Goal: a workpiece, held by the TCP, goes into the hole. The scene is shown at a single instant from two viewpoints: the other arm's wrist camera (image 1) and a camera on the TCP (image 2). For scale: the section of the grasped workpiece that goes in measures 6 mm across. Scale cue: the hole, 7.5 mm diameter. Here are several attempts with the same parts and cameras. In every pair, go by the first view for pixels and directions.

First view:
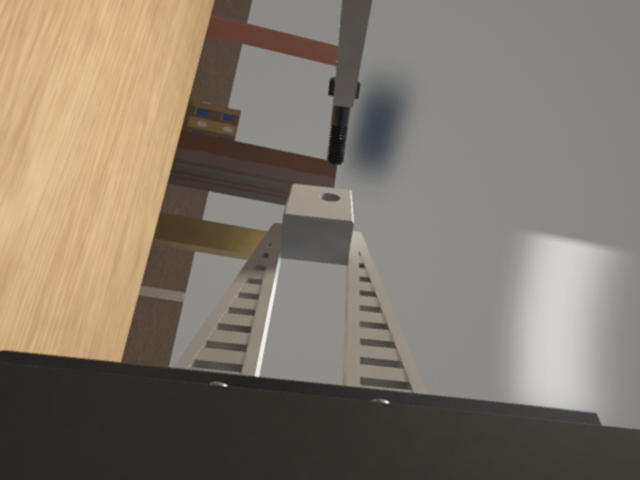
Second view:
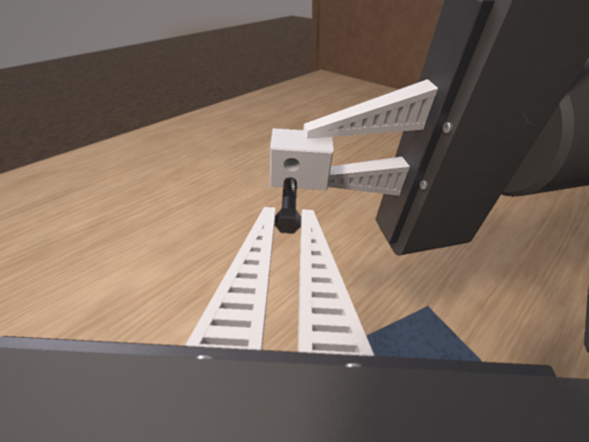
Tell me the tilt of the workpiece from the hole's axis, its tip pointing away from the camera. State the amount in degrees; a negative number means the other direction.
0

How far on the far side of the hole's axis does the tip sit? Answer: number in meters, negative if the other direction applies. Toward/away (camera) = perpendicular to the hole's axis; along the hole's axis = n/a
0.0002
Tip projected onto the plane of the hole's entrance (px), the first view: [330, 197]
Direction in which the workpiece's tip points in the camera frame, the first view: [-0.10, 0.87, 0.48]

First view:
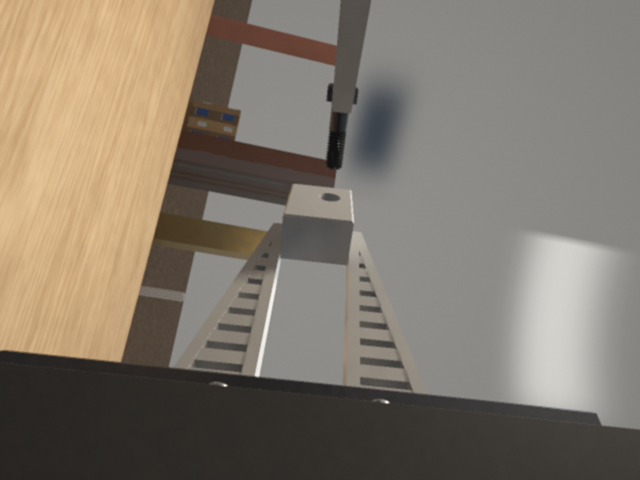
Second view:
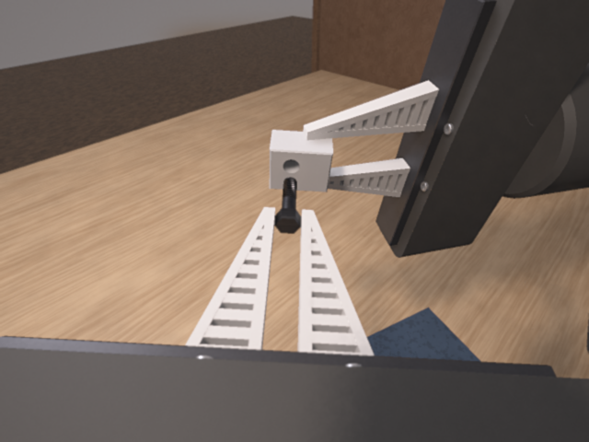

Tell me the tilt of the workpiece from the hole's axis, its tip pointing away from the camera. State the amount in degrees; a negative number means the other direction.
0

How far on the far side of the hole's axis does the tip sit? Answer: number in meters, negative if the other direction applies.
0.0000
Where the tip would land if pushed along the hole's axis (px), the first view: [329, 197]
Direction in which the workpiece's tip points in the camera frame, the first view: [-0.10, 0.87, 0.48]

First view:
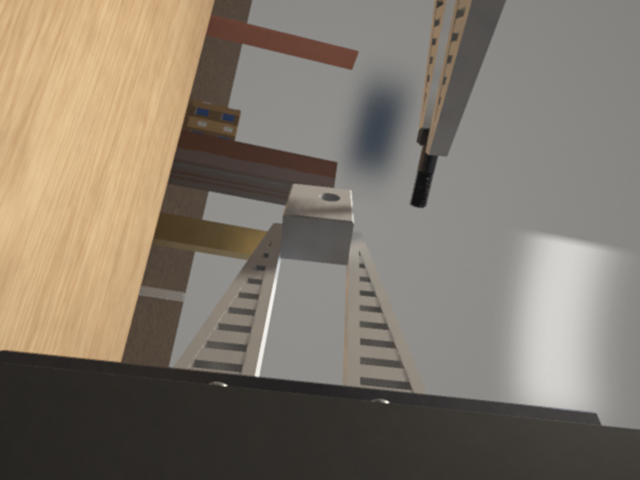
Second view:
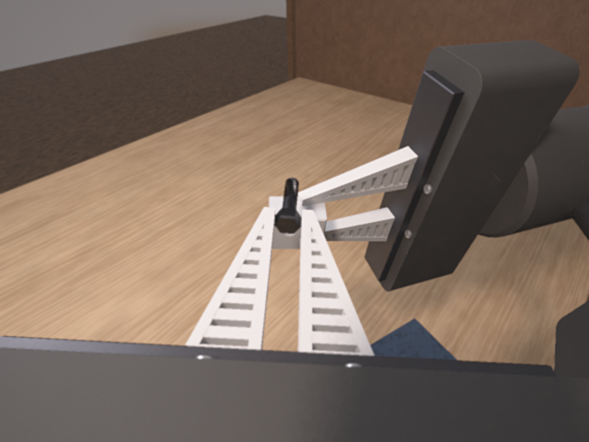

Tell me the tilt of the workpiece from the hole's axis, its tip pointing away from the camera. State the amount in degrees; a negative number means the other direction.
-6
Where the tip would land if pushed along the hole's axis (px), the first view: [417, 206]
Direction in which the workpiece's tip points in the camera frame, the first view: [-0.12, 0.91, 0.39]

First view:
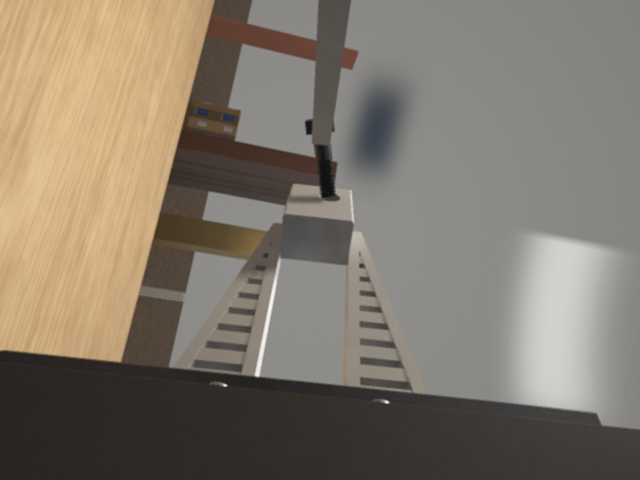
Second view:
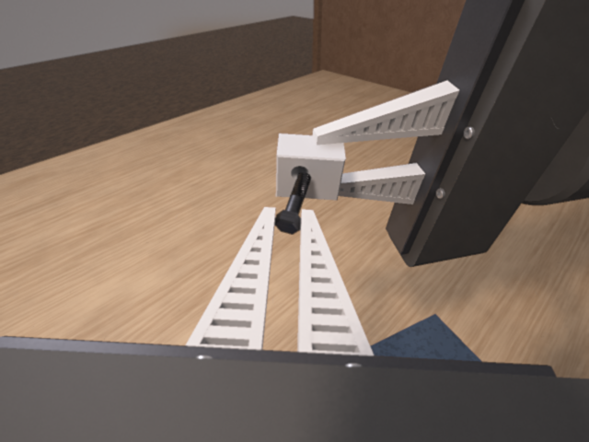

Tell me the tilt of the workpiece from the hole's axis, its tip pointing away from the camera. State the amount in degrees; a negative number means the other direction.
-14

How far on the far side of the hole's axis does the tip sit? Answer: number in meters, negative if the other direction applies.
-0.0021
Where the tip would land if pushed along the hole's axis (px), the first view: [328, 199]
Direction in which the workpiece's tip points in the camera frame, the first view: [0.12, 0.96, 0.25]

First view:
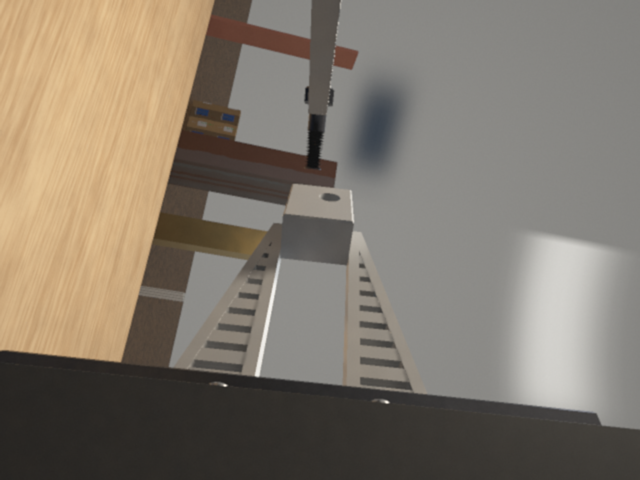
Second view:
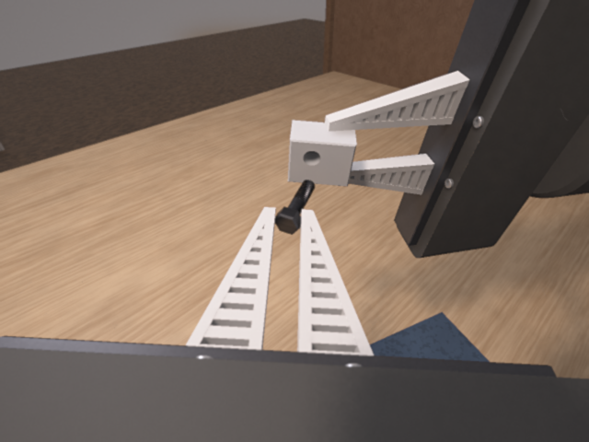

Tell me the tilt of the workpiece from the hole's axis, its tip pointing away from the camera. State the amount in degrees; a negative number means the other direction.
-18

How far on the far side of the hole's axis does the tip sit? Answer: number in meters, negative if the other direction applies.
0.0003
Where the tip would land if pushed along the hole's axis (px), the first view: [310, 194]
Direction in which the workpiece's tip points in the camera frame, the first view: [-0.10, 0.98, 0.19]
